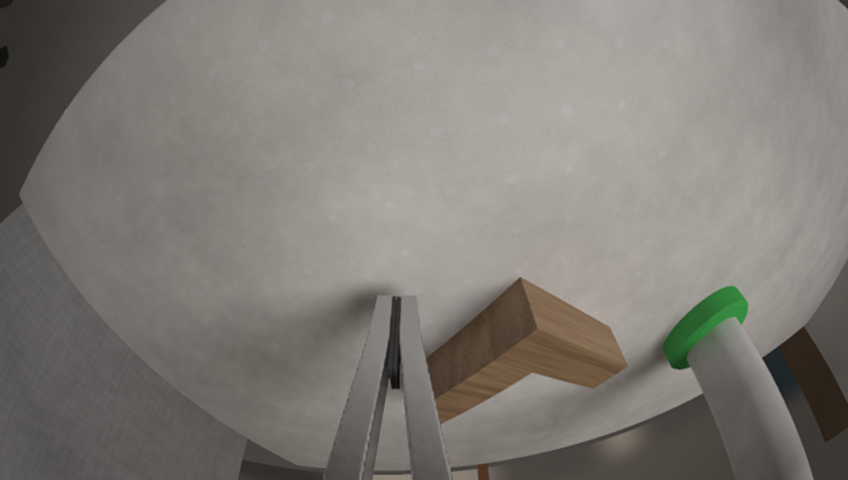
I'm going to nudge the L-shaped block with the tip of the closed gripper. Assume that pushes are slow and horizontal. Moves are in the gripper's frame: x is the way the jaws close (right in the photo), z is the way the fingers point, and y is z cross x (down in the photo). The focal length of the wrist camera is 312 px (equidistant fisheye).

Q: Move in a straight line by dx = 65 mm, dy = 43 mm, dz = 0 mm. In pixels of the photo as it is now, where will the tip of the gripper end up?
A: [516, 354]

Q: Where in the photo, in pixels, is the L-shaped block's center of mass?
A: [515, 359]

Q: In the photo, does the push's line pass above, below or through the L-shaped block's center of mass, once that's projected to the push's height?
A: Through it

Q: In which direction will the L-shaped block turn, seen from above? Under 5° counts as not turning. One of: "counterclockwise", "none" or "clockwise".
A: none

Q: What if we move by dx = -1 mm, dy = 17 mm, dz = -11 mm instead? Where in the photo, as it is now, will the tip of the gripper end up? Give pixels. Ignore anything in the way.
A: [397, 348]
